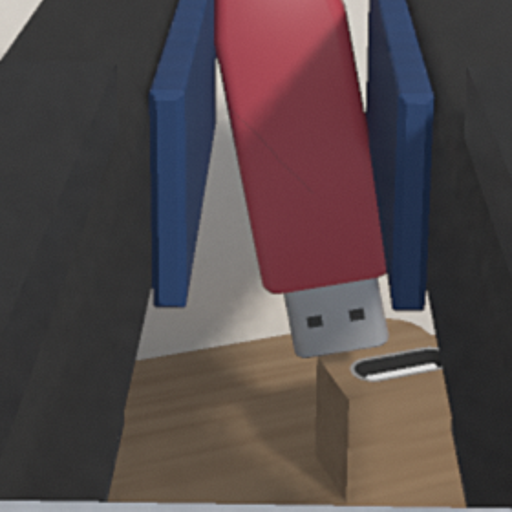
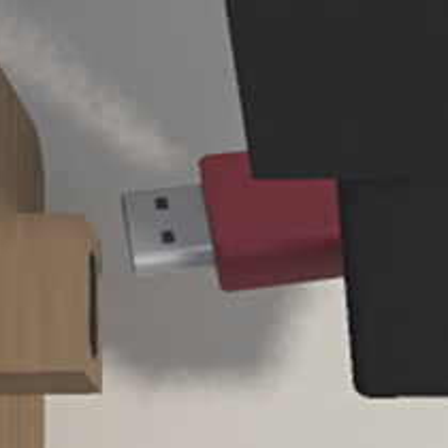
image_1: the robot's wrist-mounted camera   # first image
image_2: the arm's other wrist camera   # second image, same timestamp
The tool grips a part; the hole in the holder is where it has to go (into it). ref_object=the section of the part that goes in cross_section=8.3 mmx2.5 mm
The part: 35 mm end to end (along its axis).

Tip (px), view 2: (126,235)
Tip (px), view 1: (342,347)

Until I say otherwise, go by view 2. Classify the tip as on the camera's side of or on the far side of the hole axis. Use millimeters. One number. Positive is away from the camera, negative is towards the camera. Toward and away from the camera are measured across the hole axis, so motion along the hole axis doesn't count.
2

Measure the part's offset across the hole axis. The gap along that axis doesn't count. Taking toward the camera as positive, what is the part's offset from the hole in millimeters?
-2 mm
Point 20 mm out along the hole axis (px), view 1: (409,153)
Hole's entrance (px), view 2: (92,305)
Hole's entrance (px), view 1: (402,364)
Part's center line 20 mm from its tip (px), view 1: (300,128)
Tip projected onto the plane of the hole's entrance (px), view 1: (341,377)

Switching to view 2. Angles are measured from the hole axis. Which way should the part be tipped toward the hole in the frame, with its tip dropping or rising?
rising

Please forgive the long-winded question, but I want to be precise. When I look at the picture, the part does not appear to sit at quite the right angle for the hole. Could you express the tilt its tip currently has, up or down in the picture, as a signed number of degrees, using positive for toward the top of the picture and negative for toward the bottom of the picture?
-6°

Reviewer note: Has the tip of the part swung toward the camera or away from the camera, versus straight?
The tip has swung 10° toward the camera.

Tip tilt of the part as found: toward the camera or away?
As found, the tip is tilted 10° toward the camera.
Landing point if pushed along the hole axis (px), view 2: (91,235)
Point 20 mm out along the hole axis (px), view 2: (330,301)
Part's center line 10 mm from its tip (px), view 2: (244,220)

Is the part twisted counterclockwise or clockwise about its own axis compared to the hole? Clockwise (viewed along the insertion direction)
Clockwise
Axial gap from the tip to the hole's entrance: 3 mm

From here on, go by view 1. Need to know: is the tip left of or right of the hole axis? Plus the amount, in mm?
5 mm left

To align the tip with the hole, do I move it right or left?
Right

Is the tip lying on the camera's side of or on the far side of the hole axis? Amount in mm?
3 mm to the camera's side

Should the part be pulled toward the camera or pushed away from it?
pushed
